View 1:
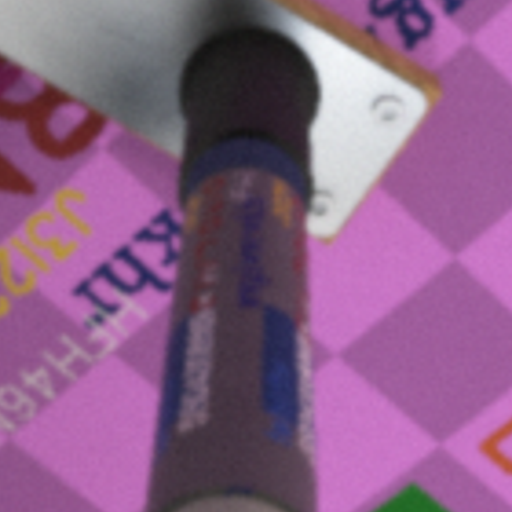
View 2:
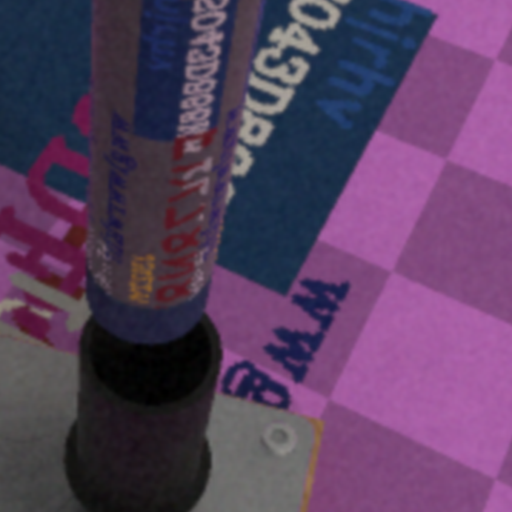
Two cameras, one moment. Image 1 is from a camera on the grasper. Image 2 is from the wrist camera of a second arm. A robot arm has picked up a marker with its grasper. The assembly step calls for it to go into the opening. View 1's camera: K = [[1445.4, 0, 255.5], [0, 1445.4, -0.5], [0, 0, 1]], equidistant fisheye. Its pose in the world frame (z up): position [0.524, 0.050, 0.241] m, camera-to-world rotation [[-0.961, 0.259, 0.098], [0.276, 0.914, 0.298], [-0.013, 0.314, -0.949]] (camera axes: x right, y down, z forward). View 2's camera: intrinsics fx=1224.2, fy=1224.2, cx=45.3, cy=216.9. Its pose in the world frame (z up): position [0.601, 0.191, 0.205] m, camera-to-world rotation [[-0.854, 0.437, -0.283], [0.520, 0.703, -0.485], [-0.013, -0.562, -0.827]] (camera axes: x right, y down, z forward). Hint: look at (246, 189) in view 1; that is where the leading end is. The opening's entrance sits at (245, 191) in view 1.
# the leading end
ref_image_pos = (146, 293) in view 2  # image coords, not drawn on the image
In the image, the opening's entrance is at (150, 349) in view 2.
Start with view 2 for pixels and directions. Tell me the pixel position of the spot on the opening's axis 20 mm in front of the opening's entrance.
(160, 269)
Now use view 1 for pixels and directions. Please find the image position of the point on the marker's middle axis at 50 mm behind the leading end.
(236, 407)
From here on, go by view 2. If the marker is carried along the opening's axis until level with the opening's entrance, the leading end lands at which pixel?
(142, 323)
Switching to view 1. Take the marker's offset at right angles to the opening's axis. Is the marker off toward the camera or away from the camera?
toward the camera
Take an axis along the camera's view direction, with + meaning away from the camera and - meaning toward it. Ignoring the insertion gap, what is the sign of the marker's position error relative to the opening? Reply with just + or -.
-
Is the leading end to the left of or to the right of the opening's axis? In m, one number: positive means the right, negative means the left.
0.000
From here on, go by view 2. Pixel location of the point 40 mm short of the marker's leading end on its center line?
(167, 90)
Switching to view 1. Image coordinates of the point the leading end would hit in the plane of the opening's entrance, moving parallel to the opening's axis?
(247, 164)
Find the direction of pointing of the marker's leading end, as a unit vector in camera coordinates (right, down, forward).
[0.01, -0.31, 0.95]
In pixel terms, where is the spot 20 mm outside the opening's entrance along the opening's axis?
(242, 261)
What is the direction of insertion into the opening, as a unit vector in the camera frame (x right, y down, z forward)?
[0.01, -0.31, 0.95]
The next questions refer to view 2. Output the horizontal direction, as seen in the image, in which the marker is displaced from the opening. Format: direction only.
left
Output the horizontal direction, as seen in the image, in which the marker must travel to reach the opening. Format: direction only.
right
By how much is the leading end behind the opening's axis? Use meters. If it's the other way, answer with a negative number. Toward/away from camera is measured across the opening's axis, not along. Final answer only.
+0.004
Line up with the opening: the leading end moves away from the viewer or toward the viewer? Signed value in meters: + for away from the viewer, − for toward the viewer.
-0.004
